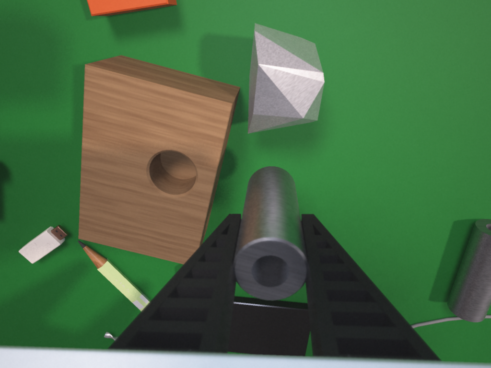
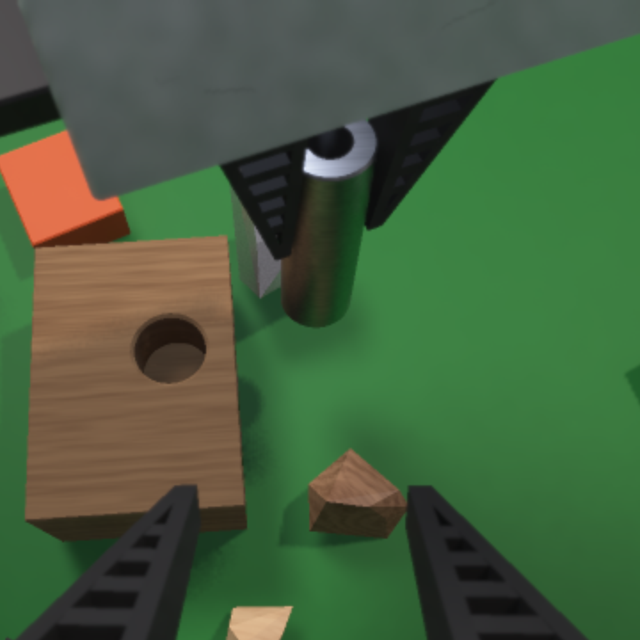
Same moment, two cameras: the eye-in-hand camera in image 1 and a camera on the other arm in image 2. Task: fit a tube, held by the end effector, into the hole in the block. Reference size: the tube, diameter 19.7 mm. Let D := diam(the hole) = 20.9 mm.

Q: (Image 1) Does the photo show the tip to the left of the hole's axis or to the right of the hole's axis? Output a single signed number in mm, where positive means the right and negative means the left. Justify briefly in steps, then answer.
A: Tip at (271,188), hole at (172,174)
Gap along the axis ≈ 8.1 mm
Pushed straight in, it lands at (271,180)
Its miss has a component of 96.4 px to the right
Scale that way ≈ 2.32 px/mm
Offset = 96.4 / 2.32 = 41.6 mm
=> 41.6
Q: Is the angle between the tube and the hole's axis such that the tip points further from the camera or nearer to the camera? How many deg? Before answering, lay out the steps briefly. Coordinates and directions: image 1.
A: Tip at (271,188)
50 mm back along its center line: (270,257)
If it were straight, that would be at (270,267)
The difference has a component of 9.9 px nearer to the camera
At about 2.95 px/mm, that's 9.9 / 2.95 = 3.4 mm
Its back end leans asin(3.4 / 50) = 4° that way, so its tip points further from the camera
=> Further, 4°
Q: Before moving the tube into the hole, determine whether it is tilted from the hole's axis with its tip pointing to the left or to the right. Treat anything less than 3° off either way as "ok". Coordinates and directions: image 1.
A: ok
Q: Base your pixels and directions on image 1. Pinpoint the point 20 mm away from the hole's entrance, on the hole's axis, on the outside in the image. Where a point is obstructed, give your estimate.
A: (158,195)
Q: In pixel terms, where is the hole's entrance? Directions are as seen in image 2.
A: (169,348)
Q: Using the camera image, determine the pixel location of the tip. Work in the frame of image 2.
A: (315,297)
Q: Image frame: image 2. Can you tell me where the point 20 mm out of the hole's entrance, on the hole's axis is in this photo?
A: (159,315)
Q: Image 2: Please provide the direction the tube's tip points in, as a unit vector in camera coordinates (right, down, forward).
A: [0.03, 0.37, 0.93]
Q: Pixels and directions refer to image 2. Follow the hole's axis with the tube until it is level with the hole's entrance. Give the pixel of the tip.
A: (313,311)
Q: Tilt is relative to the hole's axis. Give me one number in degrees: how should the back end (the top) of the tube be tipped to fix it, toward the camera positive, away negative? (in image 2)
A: +4°
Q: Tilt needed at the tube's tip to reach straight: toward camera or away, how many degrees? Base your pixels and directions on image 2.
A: Away, 4°
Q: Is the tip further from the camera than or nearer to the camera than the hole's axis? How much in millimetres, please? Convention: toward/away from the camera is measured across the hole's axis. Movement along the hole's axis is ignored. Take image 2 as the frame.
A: Further, 9.2 mm
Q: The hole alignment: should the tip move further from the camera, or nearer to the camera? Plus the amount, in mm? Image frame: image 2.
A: Nearer, 9.2 mm
